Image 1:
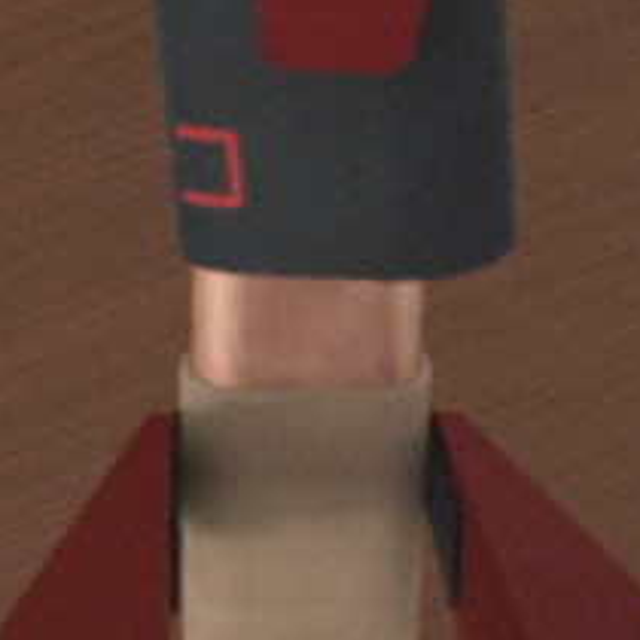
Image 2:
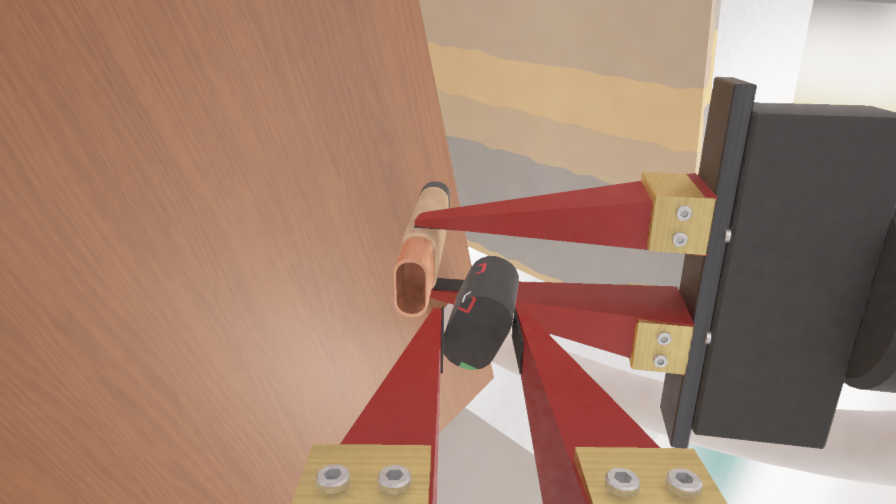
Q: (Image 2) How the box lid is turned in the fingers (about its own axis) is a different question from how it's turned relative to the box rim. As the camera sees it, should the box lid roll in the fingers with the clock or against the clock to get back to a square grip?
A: against the clock

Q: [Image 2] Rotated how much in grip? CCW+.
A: -22.2°

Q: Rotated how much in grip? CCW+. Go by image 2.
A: -22.2°

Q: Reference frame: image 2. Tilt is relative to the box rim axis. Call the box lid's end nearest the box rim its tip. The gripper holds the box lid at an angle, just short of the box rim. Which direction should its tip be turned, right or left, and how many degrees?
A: Left, 5.8 degrees

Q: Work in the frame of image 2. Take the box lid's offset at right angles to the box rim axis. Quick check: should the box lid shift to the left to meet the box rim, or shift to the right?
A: It should shift to the left.

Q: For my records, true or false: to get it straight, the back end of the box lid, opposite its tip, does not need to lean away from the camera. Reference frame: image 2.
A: True

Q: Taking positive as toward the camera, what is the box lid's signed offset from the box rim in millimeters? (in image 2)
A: +4.3 mm

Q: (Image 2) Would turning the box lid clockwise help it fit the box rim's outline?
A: No.

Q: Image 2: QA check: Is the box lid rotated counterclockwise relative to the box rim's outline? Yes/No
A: No

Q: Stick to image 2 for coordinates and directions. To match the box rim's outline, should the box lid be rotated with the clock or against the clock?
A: against
